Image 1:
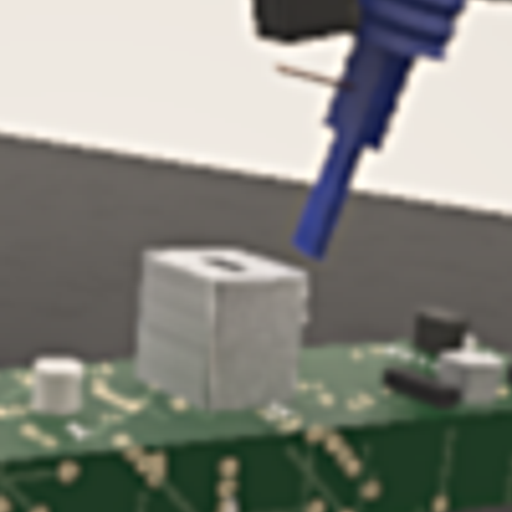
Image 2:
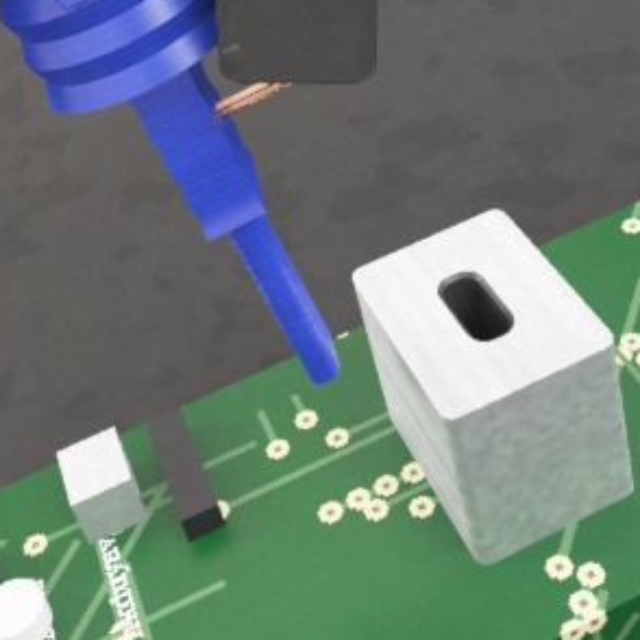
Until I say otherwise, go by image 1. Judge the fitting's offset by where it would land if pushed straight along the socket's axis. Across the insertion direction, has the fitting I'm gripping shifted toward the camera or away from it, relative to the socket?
It has shifted away from the camera.

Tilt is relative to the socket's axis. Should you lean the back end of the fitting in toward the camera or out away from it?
away

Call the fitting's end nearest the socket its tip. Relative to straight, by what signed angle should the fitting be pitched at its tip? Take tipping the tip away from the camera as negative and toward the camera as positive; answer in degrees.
+5°

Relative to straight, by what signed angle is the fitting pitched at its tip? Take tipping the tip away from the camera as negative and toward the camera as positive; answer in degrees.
-5°

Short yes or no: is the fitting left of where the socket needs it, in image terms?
No

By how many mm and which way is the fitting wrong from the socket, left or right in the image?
9.2 mm right

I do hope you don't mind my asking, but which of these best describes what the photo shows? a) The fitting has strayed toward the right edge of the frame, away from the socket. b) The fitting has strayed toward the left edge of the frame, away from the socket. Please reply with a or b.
a

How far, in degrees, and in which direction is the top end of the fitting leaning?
15° to the right
